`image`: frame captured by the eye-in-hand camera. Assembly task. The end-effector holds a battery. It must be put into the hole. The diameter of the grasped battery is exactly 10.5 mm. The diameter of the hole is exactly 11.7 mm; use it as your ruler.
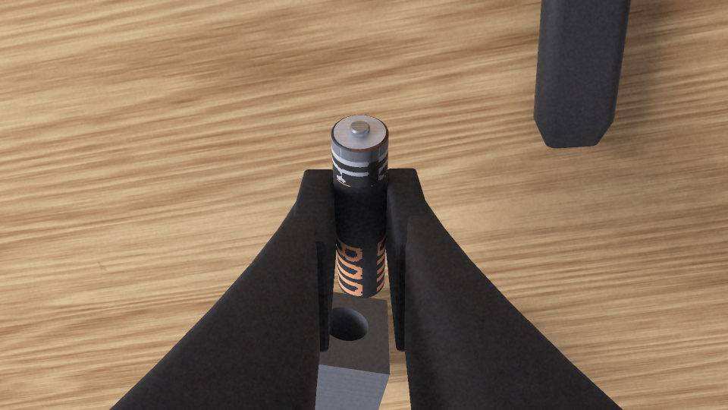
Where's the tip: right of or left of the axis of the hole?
right
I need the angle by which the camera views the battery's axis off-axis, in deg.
38°
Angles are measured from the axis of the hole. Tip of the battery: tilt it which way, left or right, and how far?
10° to the left
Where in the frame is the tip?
(361, 280)
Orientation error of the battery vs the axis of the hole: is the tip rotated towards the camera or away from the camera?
away
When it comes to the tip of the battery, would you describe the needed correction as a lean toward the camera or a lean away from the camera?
Toward
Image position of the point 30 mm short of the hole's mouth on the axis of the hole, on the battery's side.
(370, 228)
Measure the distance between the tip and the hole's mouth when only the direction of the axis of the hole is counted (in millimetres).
19 mm
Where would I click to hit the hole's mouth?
(345, 323)
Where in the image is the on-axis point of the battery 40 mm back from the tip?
(360, 148)
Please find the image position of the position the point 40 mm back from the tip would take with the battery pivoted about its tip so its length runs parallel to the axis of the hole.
(402, 126)
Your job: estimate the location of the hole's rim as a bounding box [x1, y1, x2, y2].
[322, 307, 368, 340]
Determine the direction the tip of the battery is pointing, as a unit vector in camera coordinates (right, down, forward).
[0.01, 0.69, 0.72]
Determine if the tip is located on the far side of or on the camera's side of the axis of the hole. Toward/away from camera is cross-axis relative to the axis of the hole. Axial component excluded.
camera's side
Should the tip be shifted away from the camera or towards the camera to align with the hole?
away
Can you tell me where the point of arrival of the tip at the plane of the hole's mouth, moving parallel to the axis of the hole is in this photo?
(345, 341)
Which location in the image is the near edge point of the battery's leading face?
(357, 298)
